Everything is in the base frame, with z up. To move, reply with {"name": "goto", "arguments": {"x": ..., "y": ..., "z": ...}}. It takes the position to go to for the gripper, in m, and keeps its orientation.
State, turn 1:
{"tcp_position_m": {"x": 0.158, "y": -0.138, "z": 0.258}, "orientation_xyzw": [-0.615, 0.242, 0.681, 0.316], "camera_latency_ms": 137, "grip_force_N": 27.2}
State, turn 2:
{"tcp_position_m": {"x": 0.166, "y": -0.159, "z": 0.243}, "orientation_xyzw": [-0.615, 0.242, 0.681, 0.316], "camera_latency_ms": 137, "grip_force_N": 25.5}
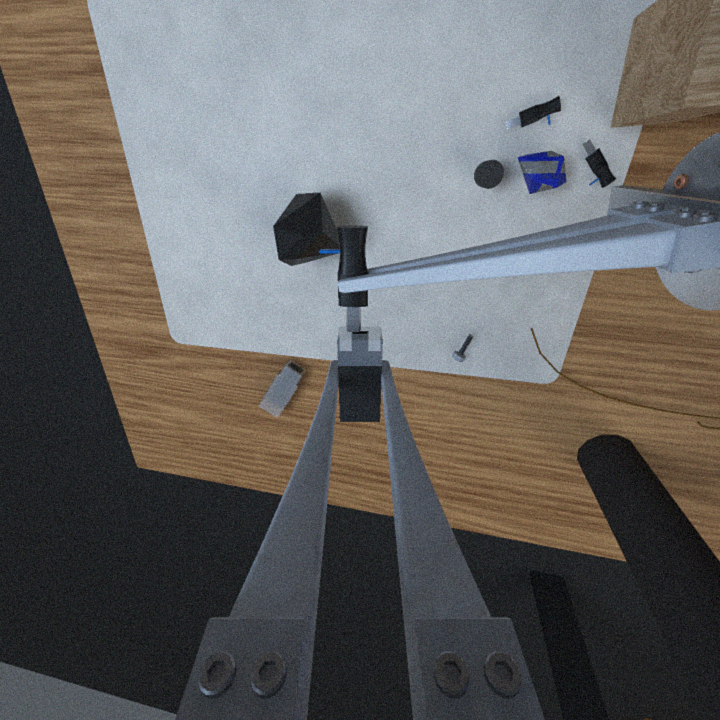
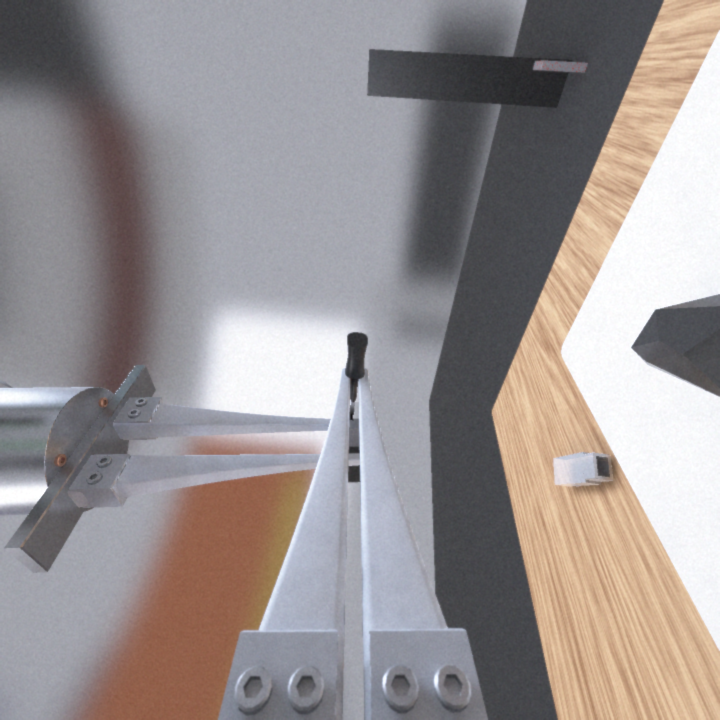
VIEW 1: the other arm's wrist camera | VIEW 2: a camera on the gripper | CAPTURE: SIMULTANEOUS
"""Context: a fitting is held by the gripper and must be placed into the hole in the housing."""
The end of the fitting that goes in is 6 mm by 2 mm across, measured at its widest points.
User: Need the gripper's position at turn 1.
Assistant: {"x": 0.158, "y": -0.138, "z": 0.258}
